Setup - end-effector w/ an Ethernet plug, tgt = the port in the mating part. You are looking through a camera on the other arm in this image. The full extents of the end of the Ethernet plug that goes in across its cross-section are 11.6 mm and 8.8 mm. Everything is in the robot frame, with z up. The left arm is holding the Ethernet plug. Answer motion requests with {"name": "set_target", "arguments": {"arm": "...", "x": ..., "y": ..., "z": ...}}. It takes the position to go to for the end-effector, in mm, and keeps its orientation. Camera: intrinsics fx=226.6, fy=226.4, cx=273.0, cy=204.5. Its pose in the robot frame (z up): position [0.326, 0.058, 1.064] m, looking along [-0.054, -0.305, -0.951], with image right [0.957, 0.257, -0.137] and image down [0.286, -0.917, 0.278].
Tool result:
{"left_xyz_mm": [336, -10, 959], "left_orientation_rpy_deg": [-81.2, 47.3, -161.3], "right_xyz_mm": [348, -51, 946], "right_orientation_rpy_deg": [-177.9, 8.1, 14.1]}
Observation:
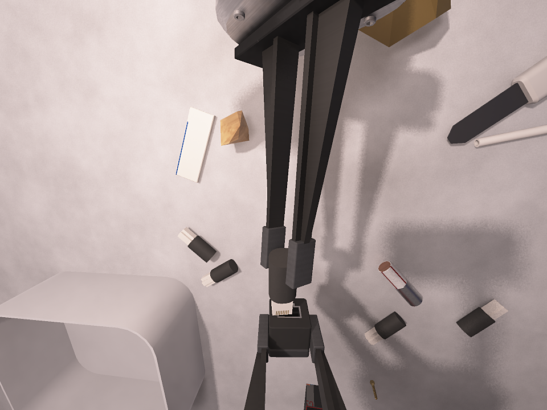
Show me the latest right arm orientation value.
[-177.9, 8.1, 14.1]

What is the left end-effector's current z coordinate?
959 mm

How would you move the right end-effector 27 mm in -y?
{"name": "set_target", "arguments": {"arm": "right", "x": 348, "y": -78, "z": 946}}

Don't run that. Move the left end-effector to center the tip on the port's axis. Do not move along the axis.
{"name": "set_target", "arguments": {"arm": "left", "x": 340, "y": -9, "z": 958}}
